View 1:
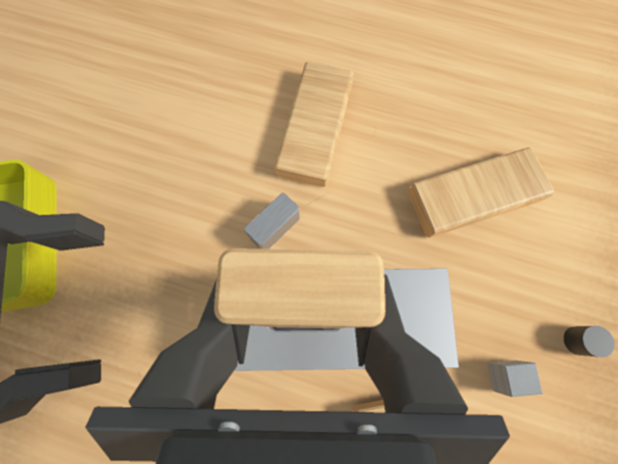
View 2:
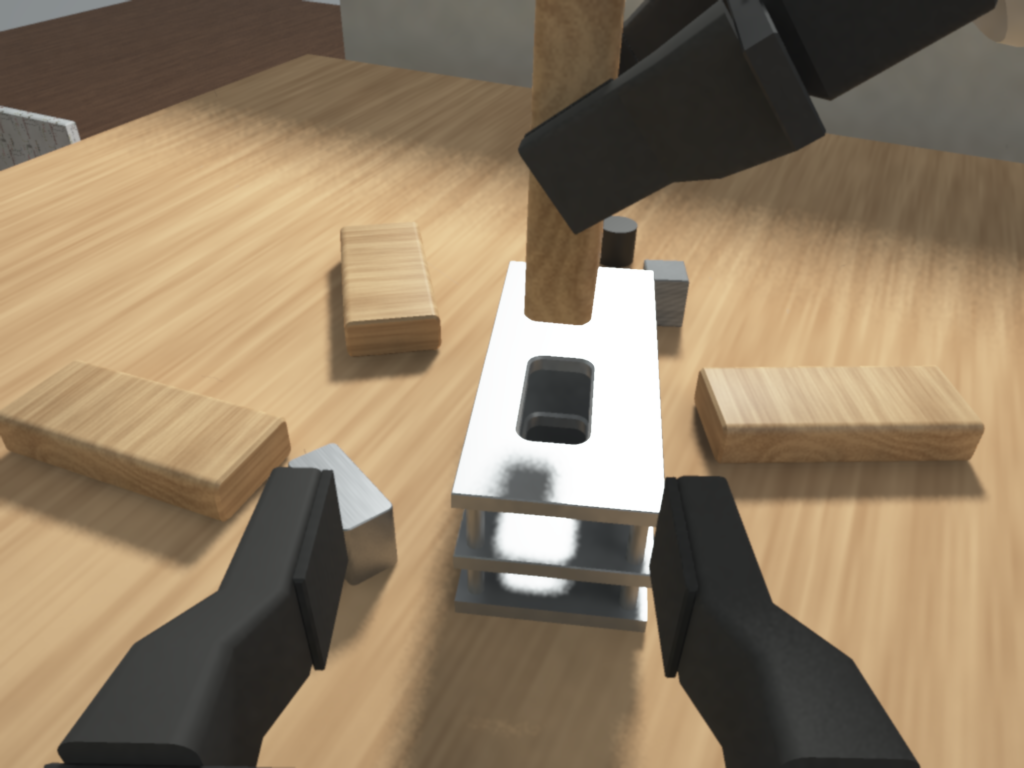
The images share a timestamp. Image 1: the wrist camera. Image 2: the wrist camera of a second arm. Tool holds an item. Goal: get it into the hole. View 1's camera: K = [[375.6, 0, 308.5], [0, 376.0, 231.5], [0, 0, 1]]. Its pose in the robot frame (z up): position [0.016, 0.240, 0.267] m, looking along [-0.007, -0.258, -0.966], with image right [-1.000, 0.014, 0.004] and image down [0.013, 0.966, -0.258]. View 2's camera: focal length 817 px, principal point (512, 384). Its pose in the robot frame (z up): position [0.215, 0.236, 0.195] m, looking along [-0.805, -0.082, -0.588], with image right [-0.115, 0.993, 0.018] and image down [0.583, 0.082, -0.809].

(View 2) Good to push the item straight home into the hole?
Yes. It's lined up and straight, so guide it straight in.
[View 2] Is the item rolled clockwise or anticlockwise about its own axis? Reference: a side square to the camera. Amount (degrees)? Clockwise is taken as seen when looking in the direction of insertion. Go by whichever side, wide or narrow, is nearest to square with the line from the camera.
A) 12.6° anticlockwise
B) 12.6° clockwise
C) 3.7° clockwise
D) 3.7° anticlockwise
C
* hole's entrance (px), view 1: (304, 312)
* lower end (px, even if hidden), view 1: (303, 308)
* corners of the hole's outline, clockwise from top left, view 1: (267, 295), (340, 294), (341, 330), (267, 331)
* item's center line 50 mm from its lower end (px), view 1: (302, 300)
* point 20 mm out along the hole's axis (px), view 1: (303, 310)
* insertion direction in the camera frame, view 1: [0.00, 0.26, 0.97]
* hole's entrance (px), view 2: (557, 396)
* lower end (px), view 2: (563, 288)
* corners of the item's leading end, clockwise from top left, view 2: (543, 255), (596, 260), (586, 327), (526, 321)
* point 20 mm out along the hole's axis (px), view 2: (560, 340)
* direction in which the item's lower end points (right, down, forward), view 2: [-0.02, 0.81, 0.59]
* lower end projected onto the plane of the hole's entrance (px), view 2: (556, 396)
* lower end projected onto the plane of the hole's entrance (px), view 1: (304, 312)
